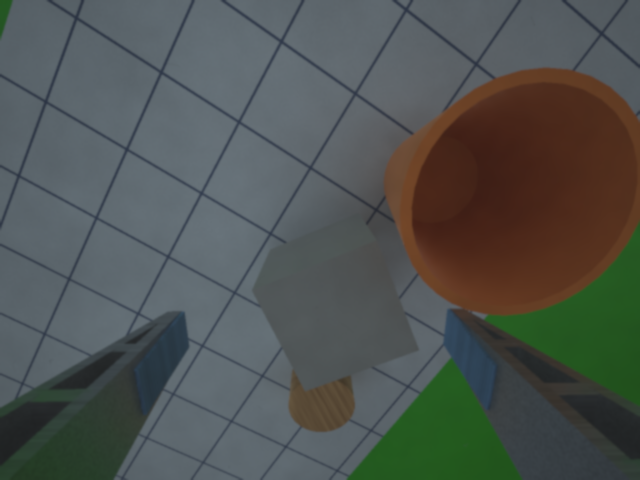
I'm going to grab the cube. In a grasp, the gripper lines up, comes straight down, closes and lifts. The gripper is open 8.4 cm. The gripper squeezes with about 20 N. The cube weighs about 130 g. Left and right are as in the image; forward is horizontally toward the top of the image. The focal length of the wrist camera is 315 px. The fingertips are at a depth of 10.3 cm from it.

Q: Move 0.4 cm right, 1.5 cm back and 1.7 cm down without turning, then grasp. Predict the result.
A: The fingers miss it, and close on air.

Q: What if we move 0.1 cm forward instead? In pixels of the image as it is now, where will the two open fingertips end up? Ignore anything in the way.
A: (187, 327) and (445, 324)
